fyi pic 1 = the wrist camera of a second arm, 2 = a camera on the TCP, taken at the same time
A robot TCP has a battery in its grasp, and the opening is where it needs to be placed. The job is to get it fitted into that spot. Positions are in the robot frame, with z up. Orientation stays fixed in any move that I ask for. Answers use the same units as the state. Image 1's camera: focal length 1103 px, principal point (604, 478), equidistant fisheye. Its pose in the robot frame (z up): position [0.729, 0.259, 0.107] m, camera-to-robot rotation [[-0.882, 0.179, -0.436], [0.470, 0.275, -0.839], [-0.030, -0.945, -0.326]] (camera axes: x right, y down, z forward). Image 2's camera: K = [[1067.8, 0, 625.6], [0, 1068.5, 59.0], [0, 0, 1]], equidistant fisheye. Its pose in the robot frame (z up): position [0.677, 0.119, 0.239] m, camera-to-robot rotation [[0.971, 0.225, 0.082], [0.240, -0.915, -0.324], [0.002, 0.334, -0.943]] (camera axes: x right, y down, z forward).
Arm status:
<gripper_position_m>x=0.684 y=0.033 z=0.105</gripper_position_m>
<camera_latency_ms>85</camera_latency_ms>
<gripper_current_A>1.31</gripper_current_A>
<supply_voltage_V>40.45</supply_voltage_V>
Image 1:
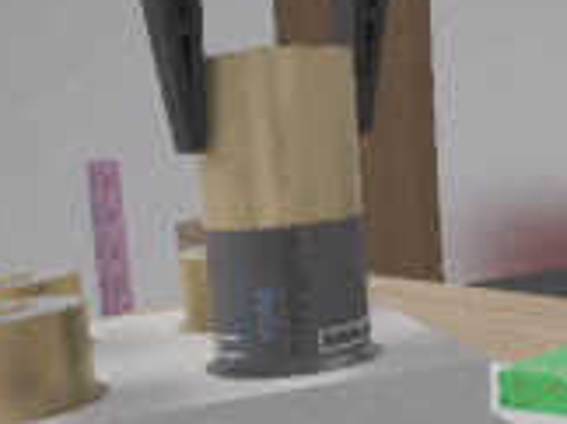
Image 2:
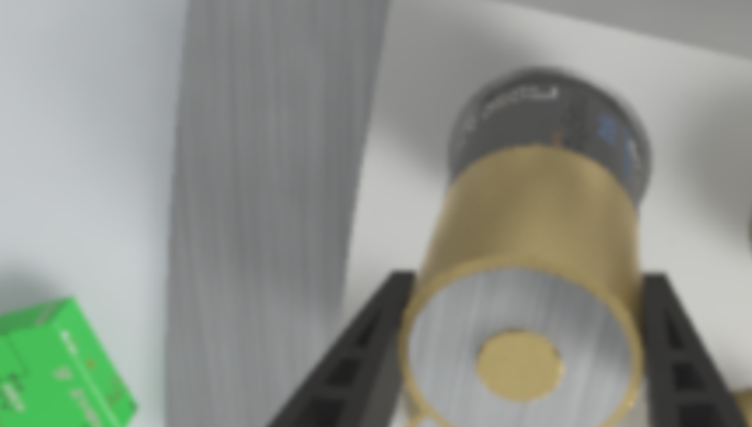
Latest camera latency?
85 ms
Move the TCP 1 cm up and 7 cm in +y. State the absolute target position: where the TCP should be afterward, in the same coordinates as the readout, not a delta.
x=0.684 y=0.103 z=0.115
